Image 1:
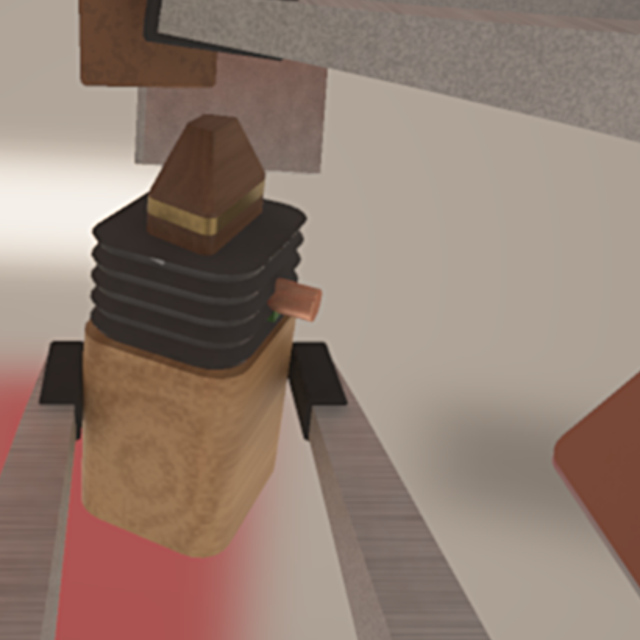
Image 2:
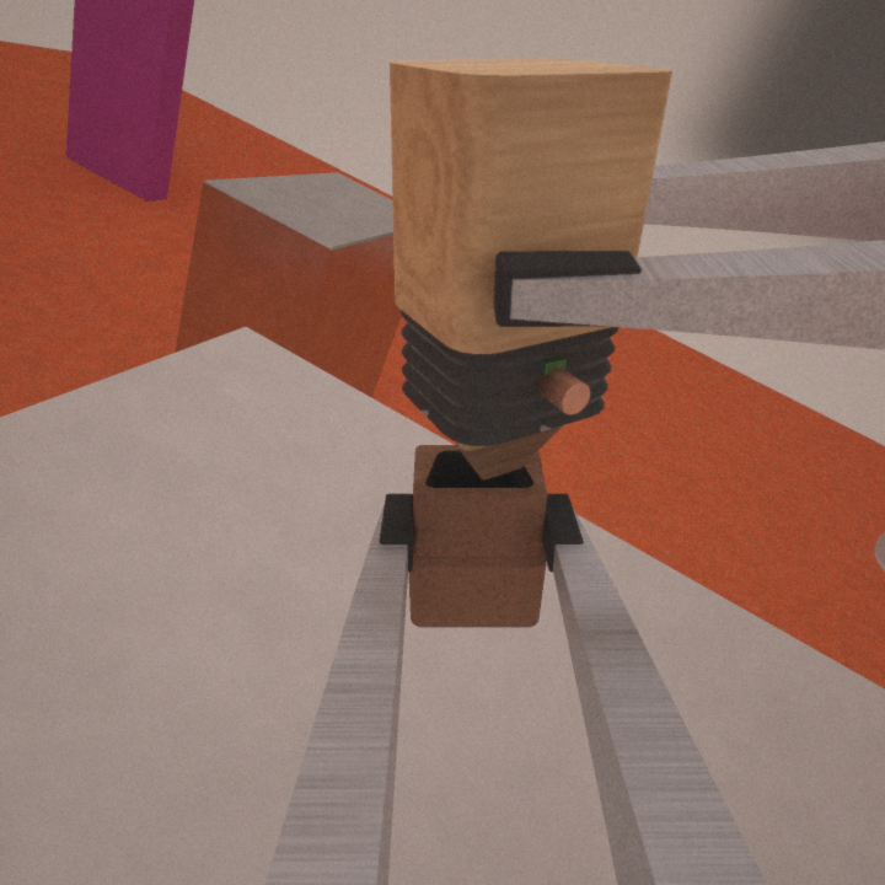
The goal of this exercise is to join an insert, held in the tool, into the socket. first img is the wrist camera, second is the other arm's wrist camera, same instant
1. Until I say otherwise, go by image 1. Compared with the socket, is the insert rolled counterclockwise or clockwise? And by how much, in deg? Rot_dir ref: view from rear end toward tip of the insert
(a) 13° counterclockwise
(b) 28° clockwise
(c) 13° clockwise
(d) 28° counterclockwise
d
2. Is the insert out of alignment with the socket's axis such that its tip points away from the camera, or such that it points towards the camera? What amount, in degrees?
away, 1°
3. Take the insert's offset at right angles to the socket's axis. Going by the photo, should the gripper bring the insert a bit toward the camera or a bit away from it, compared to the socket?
A bit away from the camera, 2.2 mm.
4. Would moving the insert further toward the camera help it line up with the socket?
No
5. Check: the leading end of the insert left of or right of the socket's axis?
right
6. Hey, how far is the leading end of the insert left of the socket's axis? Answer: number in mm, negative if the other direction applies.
-9.2
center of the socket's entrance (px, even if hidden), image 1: (147,63)
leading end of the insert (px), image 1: (211,121)
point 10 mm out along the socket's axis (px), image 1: (146,132)
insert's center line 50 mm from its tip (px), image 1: (187,409)
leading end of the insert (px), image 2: (496,467)
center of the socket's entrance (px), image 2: (478,468)
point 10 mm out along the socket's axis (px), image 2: (480,428)
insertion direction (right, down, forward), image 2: [0.00, 0.81, 0.58]
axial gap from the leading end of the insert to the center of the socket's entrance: 7.4 mm
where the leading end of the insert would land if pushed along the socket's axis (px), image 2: (494,497)
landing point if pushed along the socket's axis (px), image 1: (213,69)
